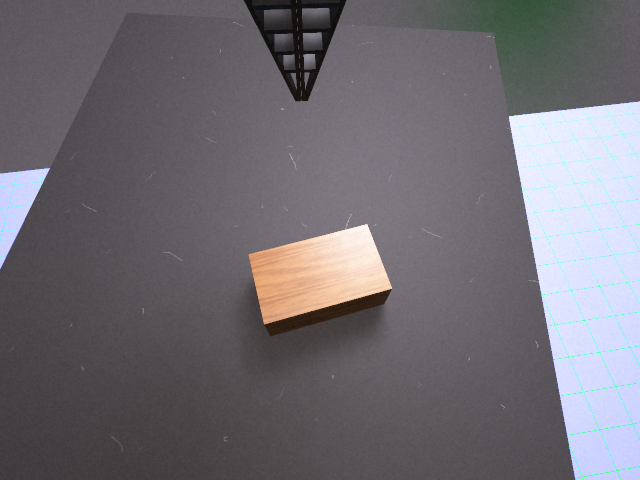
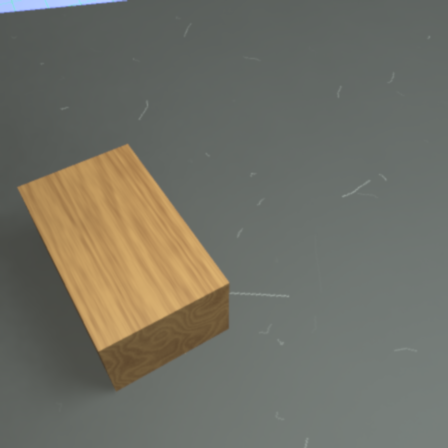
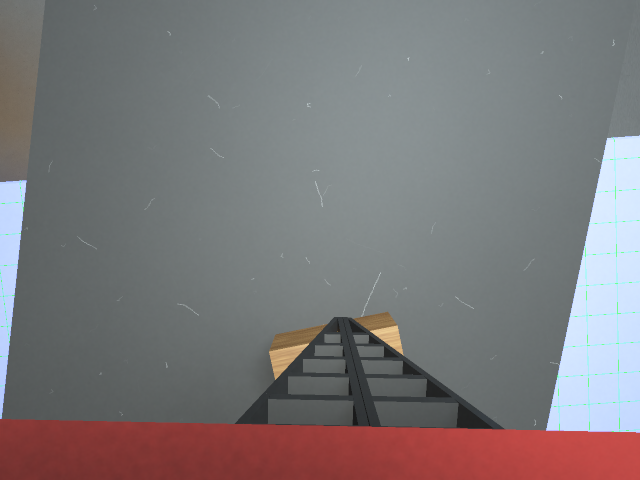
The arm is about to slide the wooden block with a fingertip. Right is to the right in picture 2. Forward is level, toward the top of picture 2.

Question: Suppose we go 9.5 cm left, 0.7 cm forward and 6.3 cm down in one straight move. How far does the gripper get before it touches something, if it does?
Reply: All the way
